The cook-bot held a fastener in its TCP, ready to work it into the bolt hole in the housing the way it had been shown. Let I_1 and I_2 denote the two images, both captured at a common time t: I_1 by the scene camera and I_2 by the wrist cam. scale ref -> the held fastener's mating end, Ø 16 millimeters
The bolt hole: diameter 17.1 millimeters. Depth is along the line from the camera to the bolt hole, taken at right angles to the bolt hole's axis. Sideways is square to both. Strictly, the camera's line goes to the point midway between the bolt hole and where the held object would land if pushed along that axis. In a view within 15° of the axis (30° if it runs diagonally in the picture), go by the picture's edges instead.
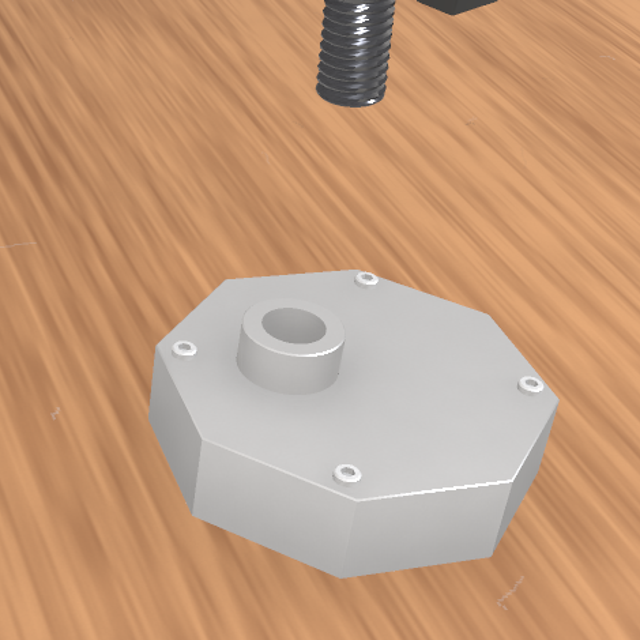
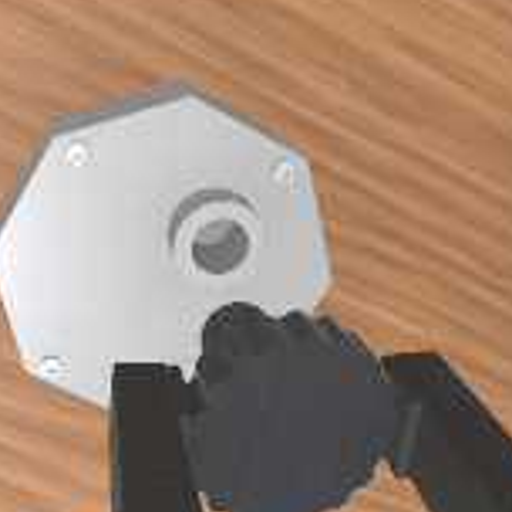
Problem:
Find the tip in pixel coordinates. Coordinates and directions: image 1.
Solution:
(350, 93)

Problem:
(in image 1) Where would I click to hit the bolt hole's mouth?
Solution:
(294, 325)

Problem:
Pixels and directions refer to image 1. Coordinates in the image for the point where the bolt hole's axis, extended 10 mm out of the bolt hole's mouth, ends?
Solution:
(299, 293)

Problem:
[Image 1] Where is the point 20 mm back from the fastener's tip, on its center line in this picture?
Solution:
(358, 8)

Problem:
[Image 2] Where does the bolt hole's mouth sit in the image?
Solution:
(220, 246)

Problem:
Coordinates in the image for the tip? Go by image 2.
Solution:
(234, 334)

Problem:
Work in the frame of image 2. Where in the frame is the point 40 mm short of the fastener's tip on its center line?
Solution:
(289, 427)

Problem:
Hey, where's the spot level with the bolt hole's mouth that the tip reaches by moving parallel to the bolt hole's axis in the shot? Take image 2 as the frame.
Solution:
(182, 216)

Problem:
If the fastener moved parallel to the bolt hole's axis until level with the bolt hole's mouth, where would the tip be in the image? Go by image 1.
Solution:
(304, 358)

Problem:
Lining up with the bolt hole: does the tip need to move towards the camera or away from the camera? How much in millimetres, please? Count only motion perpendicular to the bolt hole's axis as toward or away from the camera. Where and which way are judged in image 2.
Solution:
Away, 14 mm

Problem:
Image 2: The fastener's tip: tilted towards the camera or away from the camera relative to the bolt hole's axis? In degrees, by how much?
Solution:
Away, 2°

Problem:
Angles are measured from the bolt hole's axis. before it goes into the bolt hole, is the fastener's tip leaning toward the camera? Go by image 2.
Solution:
no

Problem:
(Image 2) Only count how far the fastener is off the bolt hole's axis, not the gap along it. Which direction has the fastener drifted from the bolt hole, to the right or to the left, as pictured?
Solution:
It has drifted to the left.

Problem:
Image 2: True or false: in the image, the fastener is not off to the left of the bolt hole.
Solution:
False

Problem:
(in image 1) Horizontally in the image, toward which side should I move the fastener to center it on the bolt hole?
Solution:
The left.
